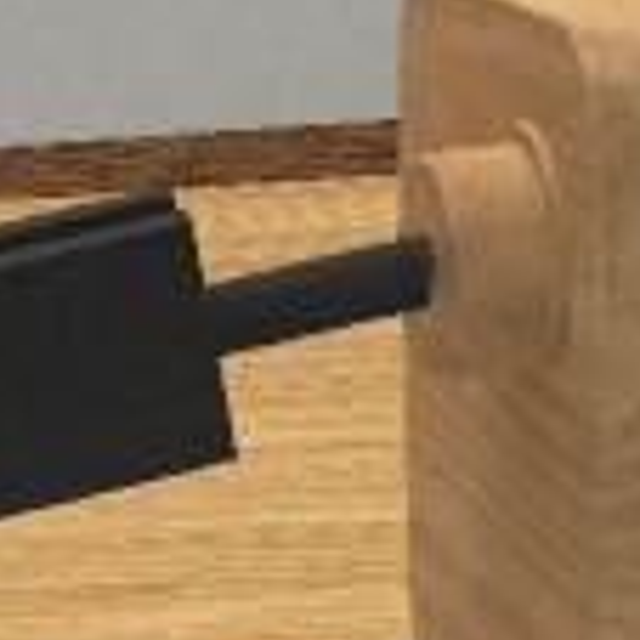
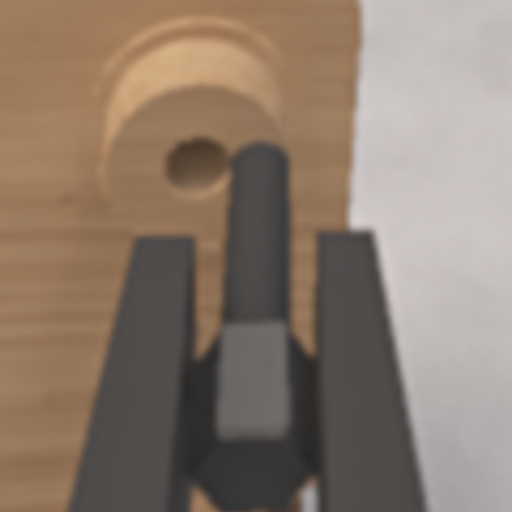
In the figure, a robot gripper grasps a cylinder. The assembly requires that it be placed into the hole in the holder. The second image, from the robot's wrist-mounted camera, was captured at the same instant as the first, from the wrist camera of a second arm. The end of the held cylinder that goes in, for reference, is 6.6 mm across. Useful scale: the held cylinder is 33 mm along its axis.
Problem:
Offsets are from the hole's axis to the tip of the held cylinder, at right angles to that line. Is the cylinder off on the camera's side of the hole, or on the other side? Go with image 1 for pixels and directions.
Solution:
the camera's side
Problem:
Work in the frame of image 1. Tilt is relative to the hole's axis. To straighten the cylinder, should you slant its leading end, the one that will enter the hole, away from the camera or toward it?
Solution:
away
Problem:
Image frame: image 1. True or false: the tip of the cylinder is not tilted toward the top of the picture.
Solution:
False
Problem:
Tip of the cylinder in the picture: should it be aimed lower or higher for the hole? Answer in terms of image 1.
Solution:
lower
